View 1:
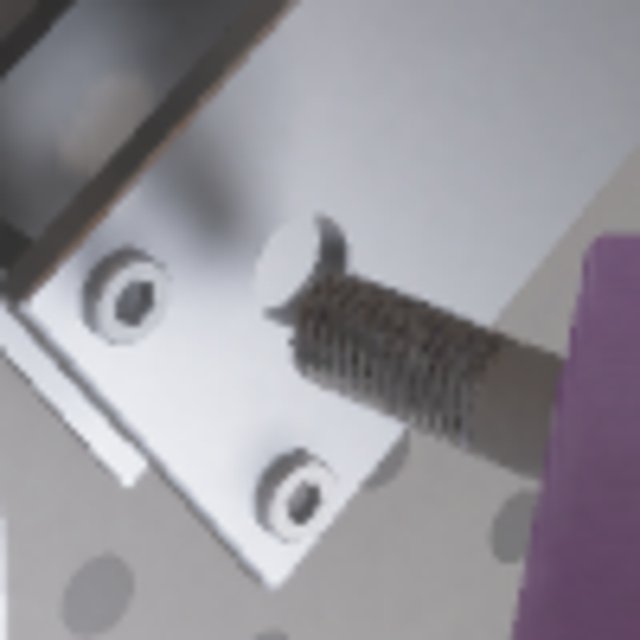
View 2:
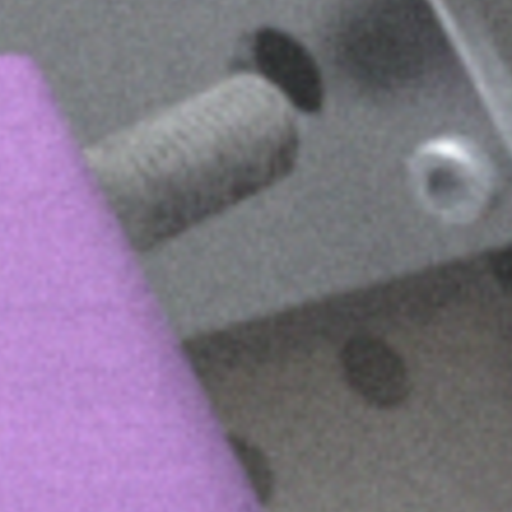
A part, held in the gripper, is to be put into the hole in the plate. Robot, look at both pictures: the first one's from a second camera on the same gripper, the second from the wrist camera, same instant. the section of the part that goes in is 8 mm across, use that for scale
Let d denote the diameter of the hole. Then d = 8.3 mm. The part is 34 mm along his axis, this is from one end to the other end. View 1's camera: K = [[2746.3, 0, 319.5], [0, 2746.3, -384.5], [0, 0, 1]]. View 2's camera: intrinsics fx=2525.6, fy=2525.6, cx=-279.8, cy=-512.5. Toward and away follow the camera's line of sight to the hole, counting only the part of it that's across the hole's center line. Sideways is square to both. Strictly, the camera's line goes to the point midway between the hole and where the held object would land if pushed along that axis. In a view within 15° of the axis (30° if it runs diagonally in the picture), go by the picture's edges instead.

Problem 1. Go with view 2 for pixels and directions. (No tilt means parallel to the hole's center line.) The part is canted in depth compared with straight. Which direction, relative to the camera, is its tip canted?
Toward the camera

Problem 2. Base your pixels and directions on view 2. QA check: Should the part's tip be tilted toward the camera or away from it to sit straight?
The tip should be tilted 6.3° away from the camera.

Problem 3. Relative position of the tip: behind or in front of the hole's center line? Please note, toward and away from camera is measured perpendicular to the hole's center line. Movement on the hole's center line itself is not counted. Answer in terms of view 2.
In front

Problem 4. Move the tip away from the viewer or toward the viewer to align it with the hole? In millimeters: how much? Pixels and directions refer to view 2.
2.6 mm away

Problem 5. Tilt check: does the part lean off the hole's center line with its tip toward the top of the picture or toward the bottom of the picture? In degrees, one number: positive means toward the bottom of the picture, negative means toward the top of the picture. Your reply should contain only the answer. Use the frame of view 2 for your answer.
+5.2

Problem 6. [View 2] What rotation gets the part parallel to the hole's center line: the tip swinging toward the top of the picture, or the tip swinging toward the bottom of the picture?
Up

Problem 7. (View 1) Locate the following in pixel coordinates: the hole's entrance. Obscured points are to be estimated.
(301, 270)

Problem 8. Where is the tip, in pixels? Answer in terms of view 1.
(327, 325)

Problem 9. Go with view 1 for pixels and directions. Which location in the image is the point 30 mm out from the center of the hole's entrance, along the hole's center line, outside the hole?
(588, 432)

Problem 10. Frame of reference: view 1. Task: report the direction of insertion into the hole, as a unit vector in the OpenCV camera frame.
[-0.60, -0.15, 0.79]

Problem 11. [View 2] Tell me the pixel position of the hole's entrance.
(276, 79)

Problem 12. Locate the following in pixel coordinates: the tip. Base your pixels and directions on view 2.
(262, 126)

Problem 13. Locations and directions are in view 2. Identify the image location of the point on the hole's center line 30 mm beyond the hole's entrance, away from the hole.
(40, 234)

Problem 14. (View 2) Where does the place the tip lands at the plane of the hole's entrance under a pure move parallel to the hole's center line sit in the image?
(316, 89)

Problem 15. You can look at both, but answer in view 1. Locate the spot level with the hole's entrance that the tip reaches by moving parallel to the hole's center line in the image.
(262, 287)
